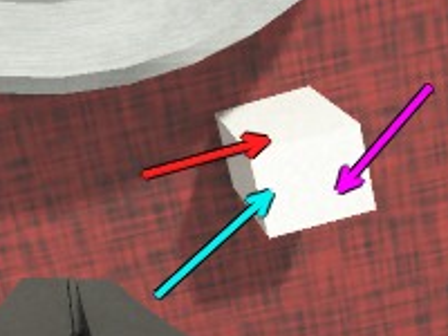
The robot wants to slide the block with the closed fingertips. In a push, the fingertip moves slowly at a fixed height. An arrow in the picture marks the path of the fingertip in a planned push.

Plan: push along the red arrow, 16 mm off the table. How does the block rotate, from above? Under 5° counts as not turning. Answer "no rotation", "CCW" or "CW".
CW
